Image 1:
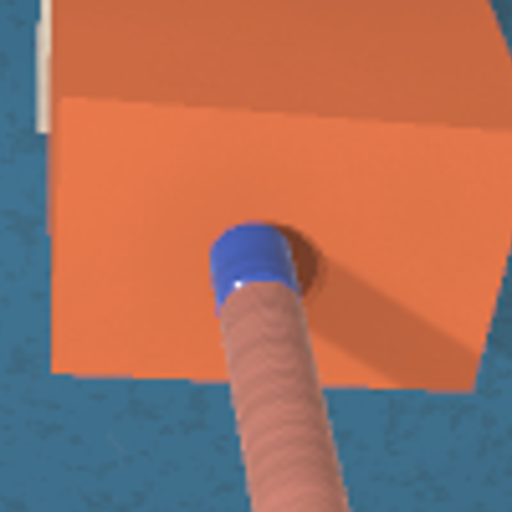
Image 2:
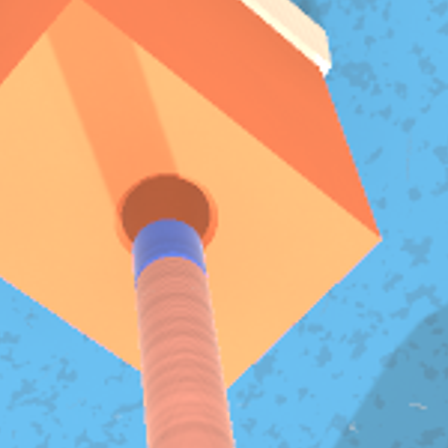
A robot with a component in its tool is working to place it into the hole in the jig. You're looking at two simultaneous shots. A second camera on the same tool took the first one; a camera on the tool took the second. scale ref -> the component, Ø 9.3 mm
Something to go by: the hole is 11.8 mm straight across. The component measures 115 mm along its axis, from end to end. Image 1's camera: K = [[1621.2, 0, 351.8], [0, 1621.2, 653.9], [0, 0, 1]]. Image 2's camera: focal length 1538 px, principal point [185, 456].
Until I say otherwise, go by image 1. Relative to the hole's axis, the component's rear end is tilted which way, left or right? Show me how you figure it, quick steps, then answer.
Leading end at [248, 252]
30 mm back along its center line: [284, 428]
If it were straight, that would be at [275, 422]
The difference has a component of 8.1 px right
At about 9.77 px/mm, that's 8.1 / 9.77 = 0.8 mm
Its rear end leans asin(0.8 / 30) = 2° that way, so its leading end points left
Answer: Right
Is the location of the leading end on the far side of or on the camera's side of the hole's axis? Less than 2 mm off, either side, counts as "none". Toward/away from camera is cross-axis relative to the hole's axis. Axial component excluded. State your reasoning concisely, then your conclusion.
Image 1: leading end at [248, 252], hole at [268, 274]
Image 2: leading end at [167, 247], hole at [166, 220]
Let g be the gap along the axis, d the offset away from image 1's camera, and s the offset to the right in image 1
s ≈ -1.8 mm
In image 1 it looks -2.7 mm out along the axis: 0.58 g + 0.81 d + 0.01 s = -2.7
In image 2 it looks 3.6 mm out along the axis: 0.48 g - 0.73 d - 0.48 s = 3.6
Solving: g = 0.3 mm, d = -3.5 mm
Answer: Camera's side
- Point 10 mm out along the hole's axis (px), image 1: [277, 326]
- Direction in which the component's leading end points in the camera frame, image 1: [-0.16, -0.76, 0.63]
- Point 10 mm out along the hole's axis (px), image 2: [171, 258]
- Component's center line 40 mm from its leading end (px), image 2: [186, 413]
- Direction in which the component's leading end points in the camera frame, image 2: [-0.06, -0.57, 0.82]
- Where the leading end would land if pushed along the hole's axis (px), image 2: [166, 246]
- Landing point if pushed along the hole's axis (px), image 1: [248, 250]
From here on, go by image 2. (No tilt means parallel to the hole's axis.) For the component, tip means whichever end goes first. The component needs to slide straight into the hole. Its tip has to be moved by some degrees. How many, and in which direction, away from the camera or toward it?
2 degrees, toward the camera.
